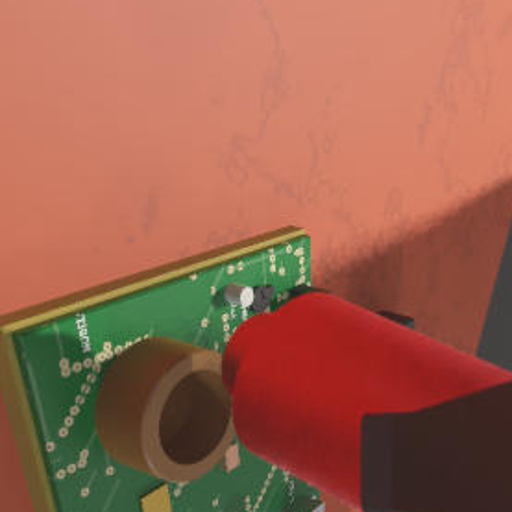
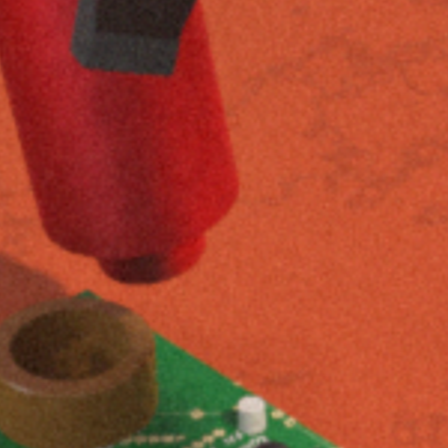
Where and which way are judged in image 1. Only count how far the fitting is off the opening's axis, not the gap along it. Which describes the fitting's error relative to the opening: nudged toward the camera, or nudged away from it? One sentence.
It's nudged toward the camera.
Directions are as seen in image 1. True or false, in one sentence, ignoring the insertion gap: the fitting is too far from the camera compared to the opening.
False, it is not too far from the camera.
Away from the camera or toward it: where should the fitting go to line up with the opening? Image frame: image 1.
Away from it
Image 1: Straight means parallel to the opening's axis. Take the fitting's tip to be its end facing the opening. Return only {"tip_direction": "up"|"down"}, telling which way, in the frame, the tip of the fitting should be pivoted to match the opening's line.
{"tip_direction": "down"}
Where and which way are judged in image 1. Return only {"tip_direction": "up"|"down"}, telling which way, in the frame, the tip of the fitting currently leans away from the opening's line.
{"tip_direction": "up"}
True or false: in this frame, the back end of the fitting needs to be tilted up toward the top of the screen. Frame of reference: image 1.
True
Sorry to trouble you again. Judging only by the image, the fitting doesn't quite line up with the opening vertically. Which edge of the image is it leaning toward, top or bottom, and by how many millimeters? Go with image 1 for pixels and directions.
Top, 14.2 mm
